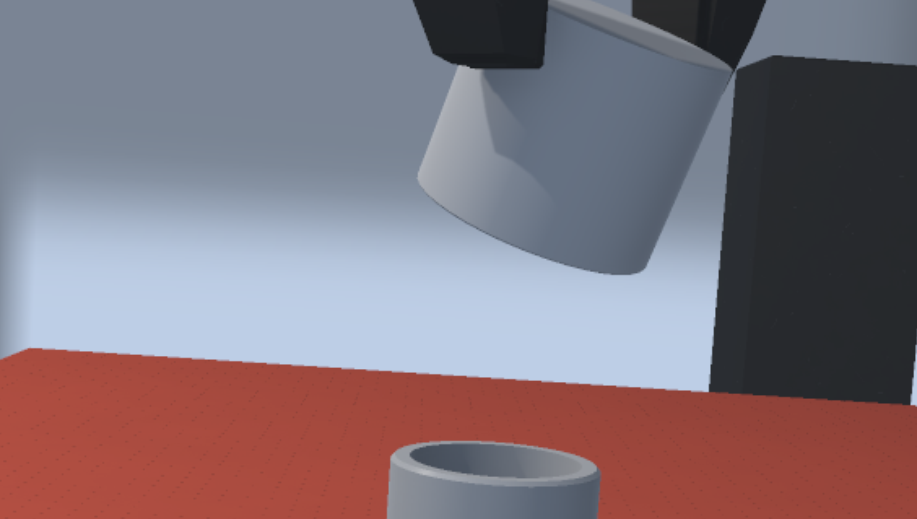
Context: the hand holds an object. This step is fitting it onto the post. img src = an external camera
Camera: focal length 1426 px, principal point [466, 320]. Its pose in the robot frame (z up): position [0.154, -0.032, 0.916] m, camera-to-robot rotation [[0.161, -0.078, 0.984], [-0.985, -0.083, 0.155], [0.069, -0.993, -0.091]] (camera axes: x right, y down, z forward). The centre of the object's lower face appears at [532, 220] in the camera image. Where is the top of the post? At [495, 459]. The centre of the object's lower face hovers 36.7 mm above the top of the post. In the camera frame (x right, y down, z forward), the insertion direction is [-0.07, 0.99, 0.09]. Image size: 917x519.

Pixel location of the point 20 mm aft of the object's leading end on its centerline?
[583, 93]

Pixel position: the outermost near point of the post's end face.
[493, 479]

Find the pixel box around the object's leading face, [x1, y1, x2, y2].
[417, 168, 645, 275]

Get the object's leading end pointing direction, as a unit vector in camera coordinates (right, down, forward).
[-0.35, 0.88, 0.32]

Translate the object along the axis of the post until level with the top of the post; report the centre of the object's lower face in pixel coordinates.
[514, 465]

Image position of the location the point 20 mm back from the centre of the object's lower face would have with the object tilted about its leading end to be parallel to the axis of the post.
[542, 83]

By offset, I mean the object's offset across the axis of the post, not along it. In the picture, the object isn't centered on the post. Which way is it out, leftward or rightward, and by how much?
Rightward, 2.8 mm

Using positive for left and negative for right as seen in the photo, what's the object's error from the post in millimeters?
-2.8 mm

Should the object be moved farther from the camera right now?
Yes

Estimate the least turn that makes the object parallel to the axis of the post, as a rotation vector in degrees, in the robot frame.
[-19, 11, 0]

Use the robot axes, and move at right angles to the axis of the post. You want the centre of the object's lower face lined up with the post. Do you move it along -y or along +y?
+y

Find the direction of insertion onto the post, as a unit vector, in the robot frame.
[0.00, 0.00, -1.00]

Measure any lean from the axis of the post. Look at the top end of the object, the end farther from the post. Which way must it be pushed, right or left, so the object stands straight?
Left

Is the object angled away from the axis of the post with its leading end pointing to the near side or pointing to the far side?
Far side

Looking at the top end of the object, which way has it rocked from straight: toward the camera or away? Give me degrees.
Toward the camera, 14°

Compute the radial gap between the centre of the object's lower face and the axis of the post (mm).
4.2 mm
